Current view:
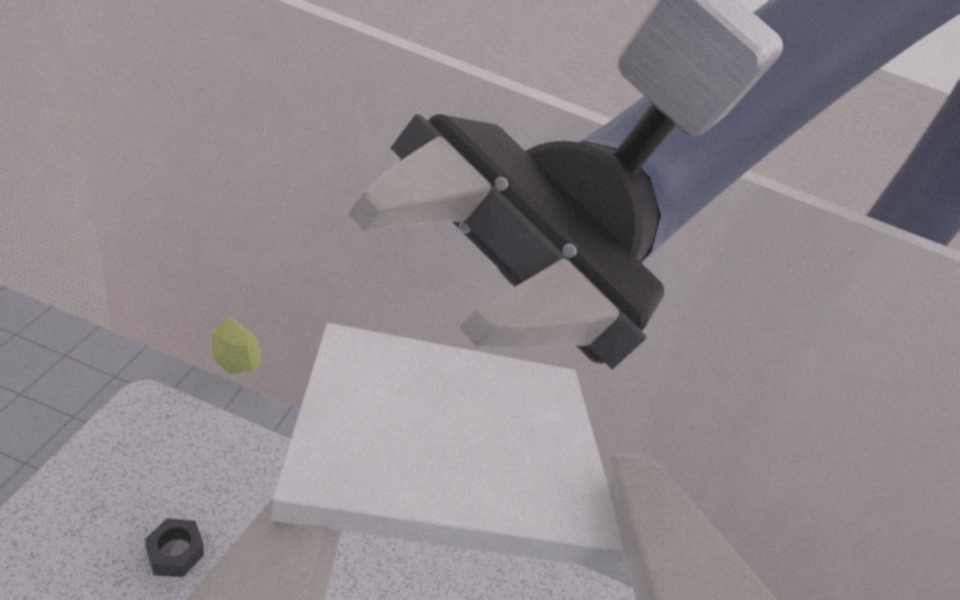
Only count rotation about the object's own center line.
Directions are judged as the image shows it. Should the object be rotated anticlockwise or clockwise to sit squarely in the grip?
anticlockwise
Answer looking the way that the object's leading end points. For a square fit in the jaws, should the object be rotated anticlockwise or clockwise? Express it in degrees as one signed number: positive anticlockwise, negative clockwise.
+15
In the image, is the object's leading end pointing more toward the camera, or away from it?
away
